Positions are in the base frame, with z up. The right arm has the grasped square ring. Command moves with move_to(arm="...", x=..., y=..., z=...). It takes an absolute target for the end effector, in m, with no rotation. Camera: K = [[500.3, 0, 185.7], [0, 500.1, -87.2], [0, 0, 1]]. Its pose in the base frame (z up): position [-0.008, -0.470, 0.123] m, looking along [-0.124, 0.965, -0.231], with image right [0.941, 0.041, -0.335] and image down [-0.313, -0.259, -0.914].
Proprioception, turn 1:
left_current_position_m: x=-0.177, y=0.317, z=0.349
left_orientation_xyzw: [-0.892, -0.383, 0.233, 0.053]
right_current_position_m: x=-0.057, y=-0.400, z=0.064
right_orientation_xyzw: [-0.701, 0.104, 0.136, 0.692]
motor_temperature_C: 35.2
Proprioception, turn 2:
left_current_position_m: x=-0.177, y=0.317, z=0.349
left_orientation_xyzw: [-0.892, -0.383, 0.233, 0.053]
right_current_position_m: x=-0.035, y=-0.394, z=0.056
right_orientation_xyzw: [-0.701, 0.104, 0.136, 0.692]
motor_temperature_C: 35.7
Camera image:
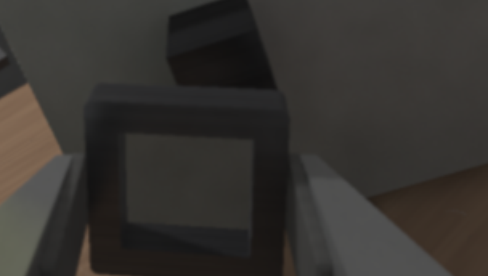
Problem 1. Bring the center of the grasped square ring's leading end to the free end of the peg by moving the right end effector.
move_to(arm="right", x=-0.024, y=-0.381, z=0.064)
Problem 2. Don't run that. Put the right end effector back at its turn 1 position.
move_to(arm="right", x=-0.057, y=-0.400, z=0.064)
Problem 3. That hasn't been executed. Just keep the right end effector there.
move_to(arm="right", x=-0.035, y=-0.394, z=0.056)
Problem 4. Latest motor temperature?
35.7 C
